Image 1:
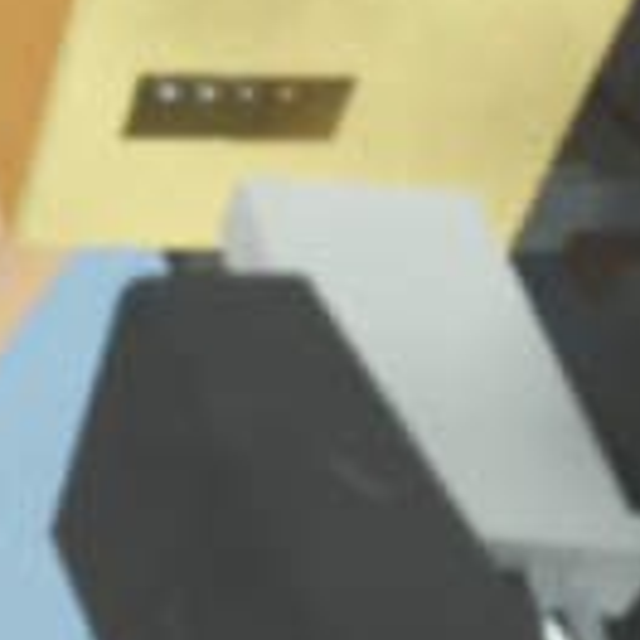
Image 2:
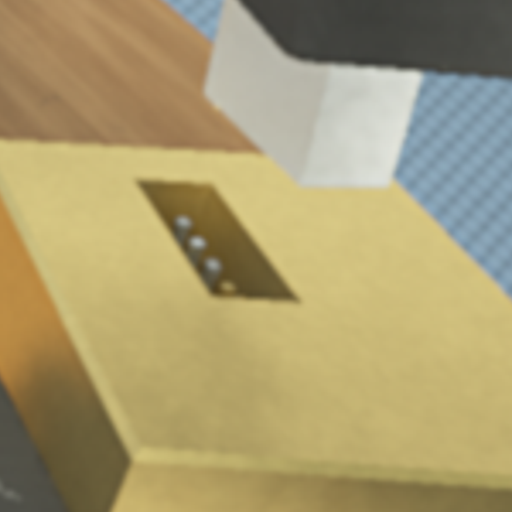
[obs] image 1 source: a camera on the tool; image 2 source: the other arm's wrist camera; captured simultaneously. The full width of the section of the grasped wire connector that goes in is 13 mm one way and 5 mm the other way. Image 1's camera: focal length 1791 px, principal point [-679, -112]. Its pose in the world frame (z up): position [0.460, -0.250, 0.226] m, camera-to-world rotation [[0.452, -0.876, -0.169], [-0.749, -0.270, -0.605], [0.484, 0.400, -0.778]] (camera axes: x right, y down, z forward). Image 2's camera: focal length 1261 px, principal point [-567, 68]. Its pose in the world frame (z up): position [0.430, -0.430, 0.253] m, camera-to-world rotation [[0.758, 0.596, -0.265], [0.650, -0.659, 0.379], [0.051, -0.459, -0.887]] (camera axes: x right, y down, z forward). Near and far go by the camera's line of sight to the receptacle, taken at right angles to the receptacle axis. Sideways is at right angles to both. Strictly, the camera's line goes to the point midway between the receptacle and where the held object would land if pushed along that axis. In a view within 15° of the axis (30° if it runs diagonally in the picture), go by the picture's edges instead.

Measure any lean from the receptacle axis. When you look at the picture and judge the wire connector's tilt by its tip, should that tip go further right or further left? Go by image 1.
The tip should go further left.

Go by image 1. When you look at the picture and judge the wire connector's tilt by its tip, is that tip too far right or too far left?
The tip is too far right.

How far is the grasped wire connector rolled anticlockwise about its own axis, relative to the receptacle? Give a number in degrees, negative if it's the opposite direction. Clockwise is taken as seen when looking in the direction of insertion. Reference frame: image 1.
0
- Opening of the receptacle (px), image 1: [236, 108]
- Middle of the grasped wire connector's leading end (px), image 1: [340, 205]
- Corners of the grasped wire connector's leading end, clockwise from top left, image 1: [238, 168], [471, 186], [441, 242], [214, 224]
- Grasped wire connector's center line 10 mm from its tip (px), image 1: [394, 342]
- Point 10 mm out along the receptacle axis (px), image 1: [298, 219]
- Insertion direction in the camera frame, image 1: [0.05, -0.57, 0.82]
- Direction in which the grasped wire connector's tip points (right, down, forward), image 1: [0.14, -0.62, 0.77]
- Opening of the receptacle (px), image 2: [211, 236]
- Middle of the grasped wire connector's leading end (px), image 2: [288, 140]
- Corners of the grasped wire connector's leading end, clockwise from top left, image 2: [203, 97], [278, 96], [387, 190], [299, 190]
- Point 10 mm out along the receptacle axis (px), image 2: [258, 117]
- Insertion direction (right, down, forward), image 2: [0.00, 0.86, 0.50]
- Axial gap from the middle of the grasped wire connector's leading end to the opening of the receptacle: 10 mm
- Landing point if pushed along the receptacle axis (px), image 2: [239, 257]
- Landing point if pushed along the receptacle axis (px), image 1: [276, 98]

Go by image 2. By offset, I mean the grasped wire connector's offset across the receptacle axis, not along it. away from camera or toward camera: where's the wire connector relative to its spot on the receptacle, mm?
toward camera, 1 mm

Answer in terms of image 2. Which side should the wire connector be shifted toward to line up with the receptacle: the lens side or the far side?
the far side
